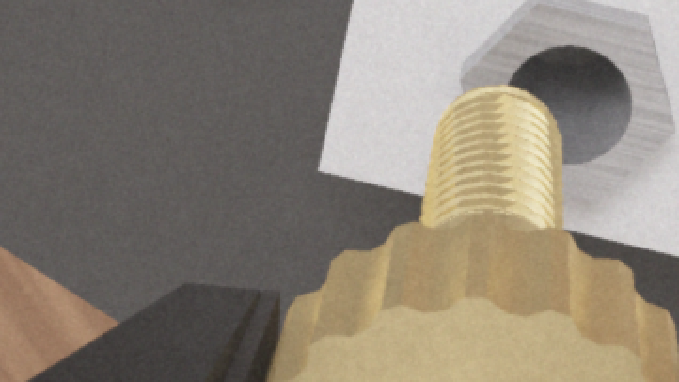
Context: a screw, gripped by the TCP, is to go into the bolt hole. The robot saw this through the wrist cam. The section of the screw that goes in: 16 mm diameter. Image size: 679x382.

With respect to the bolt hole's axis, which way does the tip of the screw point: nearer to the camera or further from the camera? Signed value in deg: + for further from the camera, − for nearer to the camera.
-3
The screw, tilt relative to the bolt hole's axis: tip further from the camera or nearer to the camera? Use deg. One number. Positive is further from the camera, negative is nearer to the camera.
-3
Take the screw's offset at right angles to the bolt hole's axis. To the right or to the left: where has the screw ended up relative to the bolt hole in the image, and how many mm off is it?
To the left, 8.7 mm
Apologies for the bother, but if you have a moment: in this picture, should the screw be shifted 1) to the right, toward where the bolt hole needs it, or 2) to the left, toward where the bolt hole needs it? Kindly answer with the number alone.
1
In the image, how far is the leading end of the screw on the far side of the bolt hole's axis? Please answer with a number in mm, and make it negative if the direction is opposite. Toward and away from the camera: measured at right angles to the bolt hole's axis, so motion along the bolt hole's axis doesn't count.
-0.2
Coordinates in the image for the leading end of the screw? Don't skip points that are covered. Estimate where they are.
(497, 141)
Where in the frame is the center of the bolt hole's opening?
(567, 106)
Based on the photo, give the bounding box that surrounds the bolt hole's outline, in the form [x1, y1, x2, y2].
[504, 46, 632, 164]
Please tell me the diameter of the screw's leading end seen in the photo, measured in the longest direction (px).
118
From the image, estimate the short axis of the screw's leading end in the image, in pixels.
105
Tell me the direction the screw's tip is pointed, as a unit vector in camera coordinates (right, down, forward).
[0.04, -0.50, 0.87]
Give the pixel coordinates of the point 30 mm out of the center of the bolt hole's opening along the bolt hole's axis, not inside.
(568, 208)
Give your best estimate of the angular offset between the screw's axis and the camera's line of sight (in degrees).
26
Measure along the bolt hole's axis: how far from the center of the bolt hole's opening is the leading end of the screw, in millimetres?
12.7 mm
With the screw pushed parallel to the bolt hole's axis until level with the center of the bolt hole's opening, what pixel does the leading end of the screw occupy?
(501, 101)
